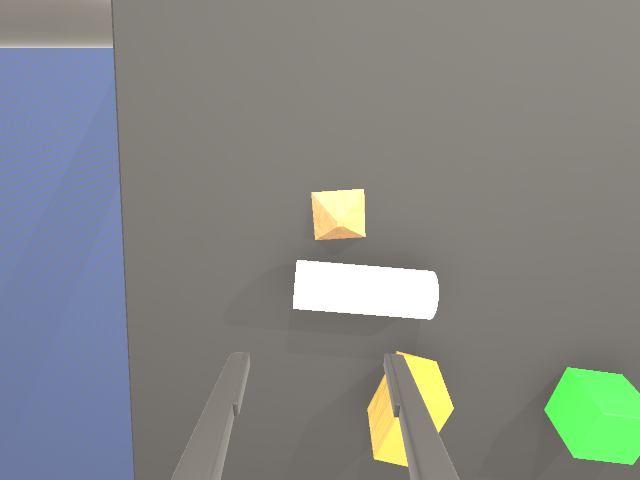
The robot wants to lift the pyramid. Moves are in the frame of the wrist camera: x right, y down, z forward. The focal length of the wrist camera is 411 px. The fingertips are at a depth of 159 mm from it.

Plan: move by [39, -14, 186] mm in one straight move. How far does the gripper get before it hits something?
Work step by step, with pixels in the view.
Path of the gripper's tip: [316, 358] to [365, 277]
Height above the table: 169 mm to -6 mm
After 145 mm, a finger hits the steel rod at [322, 290].
Answer: About 145 mm

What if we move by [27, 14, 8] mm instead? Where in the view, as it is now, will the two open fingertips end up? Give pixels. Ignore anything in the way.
[319, 387] and [447, 388]

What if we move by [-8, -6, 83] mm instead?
[260, 307] and [348, 308]

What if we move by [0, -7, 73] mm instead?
[271, 307] and [363, 308]

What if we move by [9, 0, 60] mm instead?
[285, 325] and [382, 326]

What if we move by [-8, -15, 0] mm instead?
[229, 320] and [363, 321]

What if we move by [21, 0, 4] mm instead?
[304, 354] and [435, 355]

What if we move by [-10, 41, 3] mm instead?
[227, 458] and [358, 459]

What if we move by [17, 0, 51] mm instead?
[299, 329] and [400, 329]
